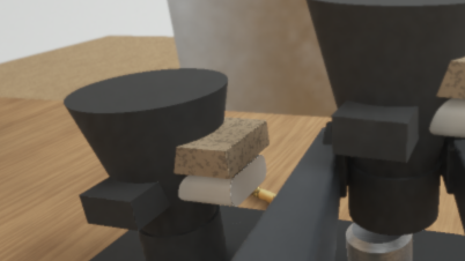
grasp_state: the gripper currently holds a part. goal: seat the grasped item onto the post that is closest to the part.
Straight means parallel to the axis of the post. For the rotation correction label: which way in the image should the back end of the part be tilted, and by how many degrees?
Left, 2°
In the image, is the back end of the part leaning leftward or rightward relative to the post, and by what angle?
Rightward, 2°
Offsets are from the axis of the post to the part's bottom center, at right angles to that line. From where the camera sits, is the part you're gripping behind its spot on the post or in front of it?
Behind
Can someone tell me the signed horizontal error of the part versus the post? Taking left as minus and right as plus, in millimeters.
+5 mm
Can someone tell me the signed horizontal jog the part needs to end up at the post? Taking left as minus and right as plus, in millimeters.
-5 mm
